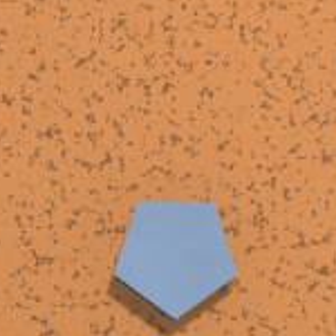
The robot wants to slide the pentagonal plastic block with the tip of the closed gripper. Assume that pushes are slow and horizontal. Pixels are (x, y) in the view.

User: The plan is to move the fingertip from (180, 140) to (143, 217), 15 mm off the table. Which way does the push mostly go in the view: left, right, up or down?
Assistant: down

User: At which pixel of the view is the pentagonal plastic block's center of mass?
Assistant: (174, 256)

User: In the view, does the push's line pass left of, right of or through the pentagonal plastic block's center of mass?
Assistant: Left of it

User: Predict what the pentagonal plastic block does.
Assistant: It slides, and turns counterclockwise by about 30° (seen from above).
